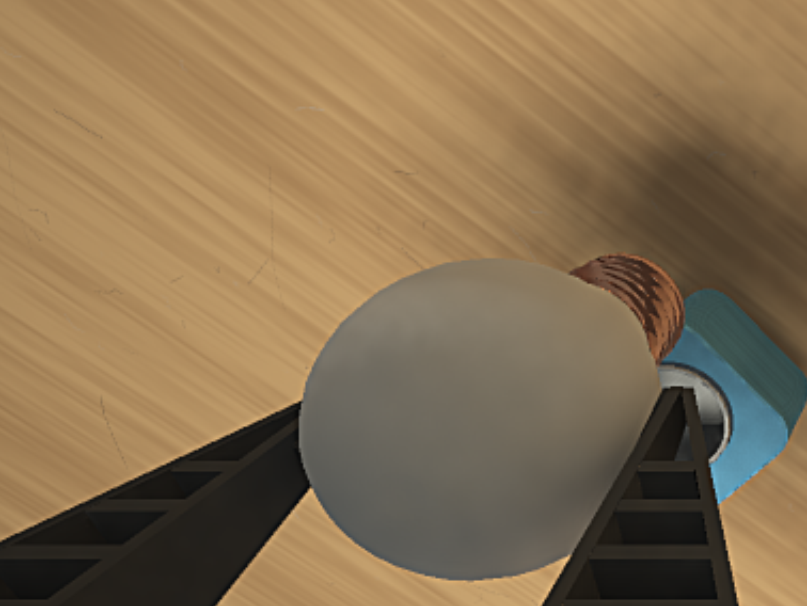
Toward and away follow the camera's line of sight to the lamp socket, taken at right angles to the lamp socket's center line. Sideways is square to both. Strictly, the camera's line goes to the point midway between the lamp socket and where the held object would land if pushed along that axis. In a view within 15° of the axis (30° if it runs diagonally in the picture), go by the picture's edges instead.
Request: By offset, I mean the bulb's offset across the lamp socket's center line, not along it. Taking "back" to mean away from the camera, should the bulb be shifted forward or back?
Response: back
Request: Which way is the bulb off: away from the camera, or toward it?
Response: toward
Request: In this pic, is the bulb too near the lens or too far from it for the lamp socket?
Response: Too near
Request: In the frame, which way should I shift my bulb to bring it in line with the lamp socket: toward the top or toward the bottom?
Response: bottom
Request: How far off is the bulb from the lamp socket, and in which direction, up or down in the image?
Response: 25.4 mm up
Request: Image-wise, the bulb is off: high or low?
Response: High
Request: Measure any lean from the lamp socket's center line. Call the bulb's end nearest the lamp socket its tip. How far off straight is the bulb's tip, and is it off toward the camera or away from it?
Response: 3°, away from the camera
